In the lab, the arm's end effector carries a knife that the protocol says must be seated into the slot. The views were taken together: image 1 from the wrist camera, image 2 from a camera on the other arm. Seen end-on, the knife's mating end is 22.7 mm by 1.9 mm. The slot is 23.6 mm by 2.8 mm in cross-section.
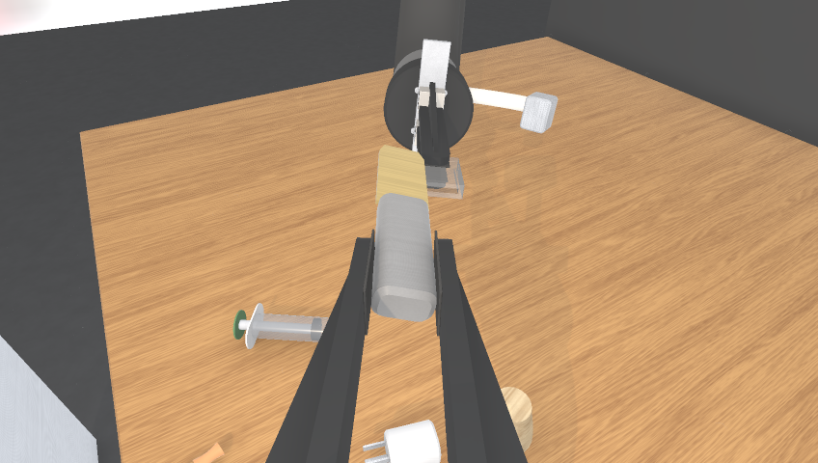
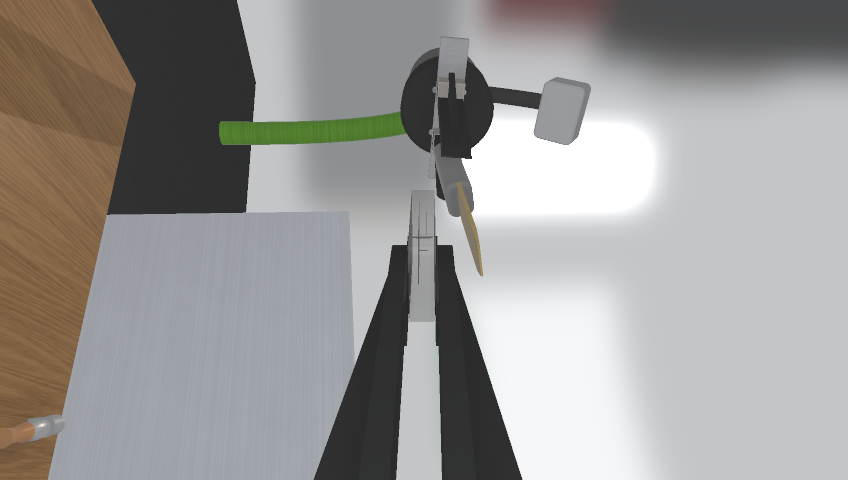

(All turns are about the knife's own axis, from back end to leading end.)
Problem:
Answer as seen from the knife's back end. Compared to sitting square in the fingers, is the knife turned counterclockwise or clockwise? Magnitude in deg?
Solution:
14° clockwise

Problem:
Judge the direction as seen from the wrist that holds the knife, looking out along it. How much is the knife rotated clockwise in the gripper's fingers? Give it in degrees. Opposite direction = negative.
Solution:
14

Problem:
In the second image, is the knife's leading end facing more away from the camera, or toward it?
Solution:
toward
